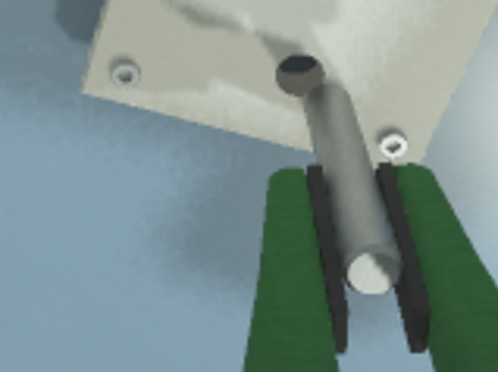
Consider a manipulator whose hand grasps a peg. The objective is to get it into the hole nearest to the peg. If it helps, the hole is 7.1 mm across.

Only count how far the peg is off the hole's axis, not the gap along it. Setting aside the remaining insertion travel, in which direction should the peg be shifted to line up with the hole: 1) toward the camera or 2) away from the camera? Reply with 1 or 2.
1
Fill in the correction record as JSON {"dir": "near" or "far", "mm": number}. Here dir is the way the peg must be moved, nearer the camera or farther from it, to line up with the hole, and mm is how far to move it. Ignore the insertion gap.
{"dir": "near", "mm": 5.2}
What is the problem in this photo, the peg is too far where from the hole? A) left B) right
B
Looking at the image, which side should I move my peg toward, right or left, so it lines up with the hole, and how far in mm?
Left, 3.0 mm
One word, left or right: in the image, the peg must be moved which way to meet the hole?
left
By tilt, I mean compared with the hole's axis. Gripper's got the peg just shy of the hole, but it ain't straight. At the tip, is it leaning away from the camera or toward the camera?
Away
